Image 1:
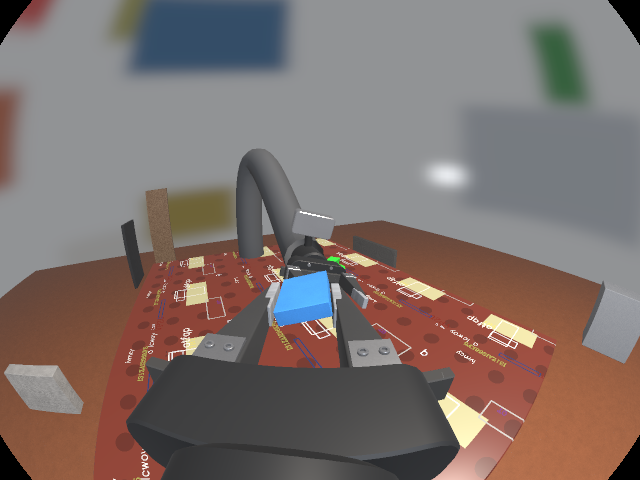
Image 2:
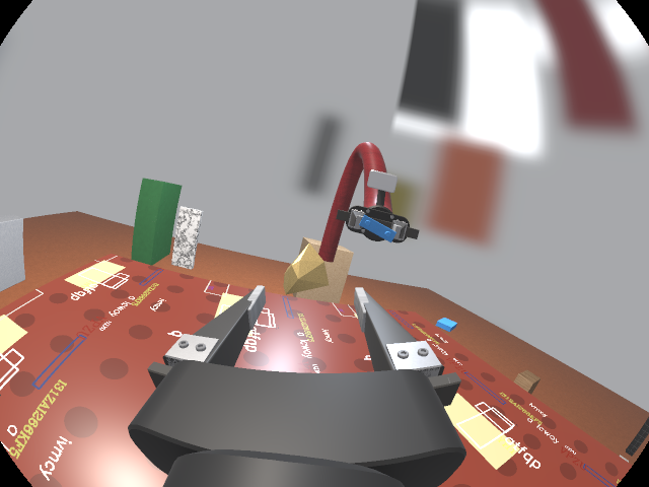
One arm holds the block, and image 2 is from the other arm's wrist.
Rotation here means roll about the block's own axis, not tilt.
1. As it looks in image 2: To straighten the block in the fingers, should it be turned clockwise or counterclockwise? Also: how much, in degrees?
Counterclockwise, 14°
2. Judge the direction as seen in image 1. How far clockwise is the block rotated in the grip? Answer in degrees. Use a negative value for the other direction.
-14
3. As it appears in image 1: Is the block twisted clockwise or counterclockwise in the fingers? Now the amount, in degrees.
Counterclockwise, 14°
